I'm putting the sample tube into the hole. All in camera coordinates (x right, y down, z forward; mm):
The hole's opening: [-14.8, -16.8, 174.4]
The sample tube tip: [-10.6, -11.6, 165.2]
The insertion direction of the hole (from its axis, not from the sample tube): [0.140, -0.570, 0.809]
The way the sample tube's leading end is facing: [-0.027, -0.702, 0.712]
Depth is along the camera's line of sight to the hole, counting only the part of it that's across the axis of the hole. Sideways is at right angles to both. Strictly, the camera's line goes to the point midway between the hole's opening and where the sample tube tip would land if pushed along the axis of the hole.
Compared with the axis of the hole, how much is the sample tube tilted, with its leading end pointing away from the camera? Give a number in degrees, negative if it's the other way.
-5
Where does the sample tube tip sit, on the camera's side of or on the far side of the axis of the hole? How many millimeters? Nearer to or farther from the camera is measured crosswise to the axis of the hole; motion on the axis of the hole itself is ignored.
camera's side, 2.9 mm
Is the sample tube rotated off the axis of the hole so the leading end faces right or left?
left
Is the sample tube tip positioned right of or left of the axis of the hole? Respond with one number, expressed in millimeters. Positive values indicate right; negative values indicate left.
4.9
